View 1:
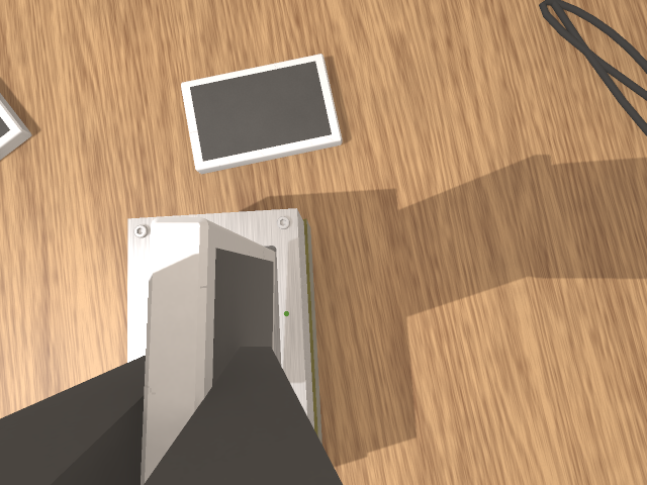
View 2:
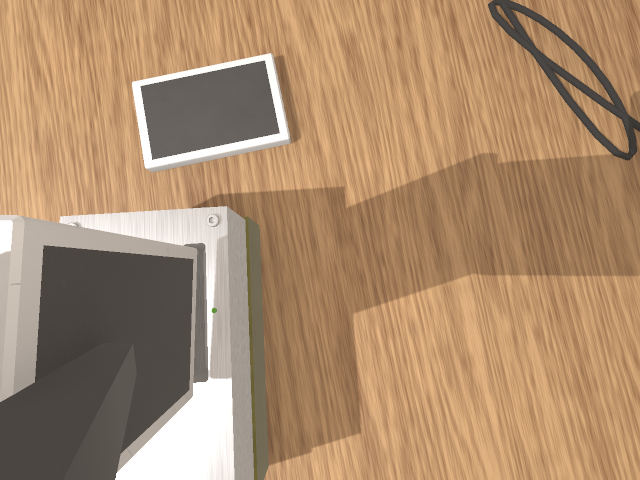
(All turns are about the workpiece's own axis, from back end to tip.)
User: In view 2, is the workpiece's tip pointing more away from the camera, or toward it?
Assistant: away
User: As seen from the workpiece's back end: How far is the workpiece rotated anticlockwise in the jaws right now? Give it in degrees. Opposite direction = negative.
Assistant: -0.1
